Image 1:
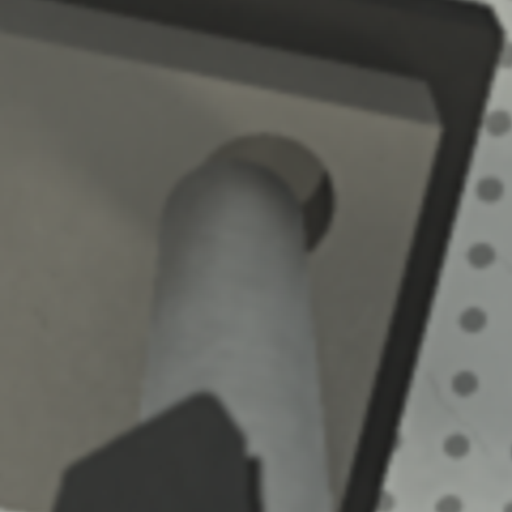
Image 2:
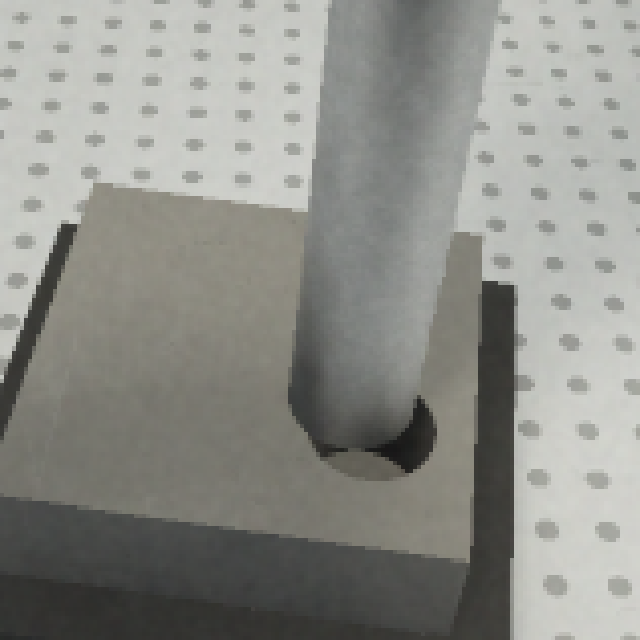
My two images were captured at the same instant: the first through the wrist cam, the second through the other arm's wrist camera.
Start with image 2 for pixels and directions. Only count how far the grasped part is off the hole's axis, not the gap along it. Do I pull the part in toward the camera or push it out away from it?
Pull it in toward the camera, 3.1 mm.
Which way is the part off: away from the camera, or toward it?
away
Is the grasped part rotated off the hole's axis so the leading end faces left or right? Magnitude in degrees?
0 deg
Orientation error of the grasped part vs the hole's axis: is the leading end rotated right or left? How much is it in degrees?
0 deg
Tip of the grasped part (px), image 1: (231,226)
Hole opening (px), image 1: (262,202)
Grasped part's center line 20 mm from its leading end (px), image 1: (231,289)
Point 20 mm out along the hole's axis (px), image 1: (265,264)
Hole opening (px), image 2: (371,426)
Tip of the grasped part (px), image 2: (351,398)
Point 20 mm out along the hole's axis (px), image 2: (387,332)
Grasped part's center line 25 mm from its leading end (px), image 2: (370,275)
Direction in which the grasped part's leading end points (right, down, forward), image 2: [-0.09, 0.70, 0.71]
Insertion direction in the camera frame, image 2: [-0.08, 0.70, 0.71]
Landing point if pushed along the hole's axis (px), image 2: (350,405)
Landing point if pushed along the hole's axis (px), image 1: (231,221)
